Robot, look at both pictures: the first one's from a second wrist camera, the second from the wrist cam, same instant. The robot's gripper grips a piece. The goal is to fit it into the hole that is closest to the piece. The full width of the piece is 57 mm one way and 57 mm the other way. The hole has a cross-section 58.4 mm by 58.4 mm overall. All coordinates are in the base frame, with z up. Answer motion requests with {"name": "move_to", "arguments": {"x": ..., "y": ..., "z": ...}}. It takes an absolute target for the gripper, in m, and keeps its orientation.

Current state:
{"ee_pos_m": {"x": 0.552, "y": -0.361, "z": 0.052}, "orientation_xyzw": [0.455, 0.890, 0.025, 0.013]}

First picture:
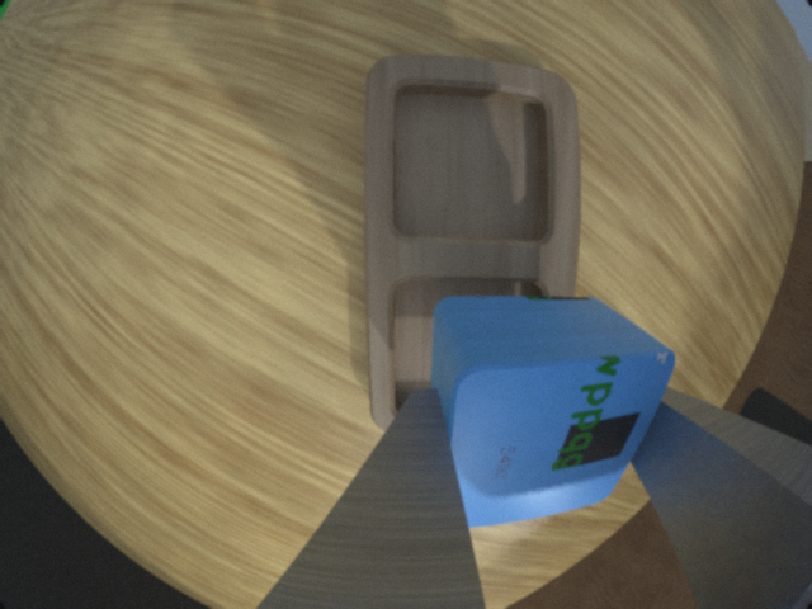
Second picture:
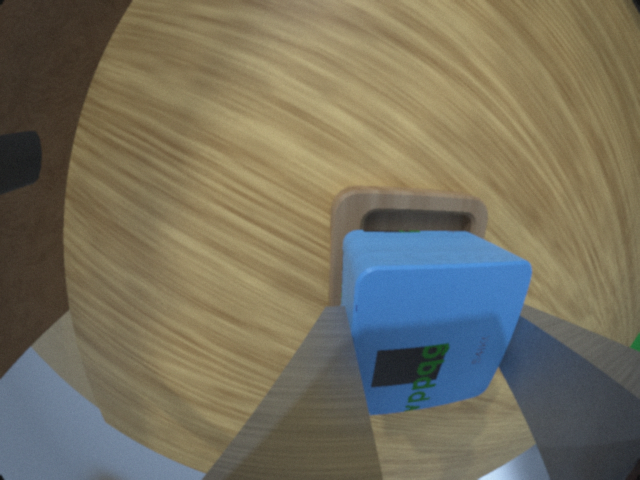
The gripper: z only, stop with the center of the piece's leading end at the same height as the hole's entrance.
{"name": "move_to", "arguments": {"x": 0.552, "y": -0.361, "z": 0.031}}
